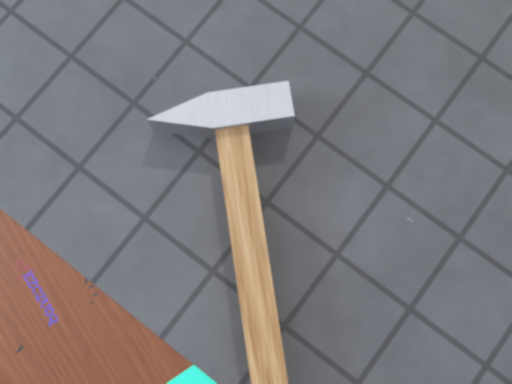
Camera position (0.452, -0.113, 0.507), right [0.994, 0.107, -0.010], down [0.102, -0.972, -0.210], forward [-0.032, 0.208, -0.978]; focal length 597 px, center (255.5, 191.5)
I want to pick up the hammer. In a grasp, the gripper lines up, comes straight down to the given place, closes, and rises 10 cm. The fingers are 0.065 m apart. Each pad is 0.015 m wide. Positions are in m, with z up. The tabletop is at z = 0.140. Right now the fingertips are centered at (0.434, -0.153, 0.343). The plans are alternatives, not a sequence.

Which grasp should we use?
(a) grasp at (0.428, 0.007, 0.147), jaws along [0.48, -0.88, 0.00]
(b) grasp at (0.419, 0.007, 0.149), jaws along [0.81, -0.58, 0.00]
(b)
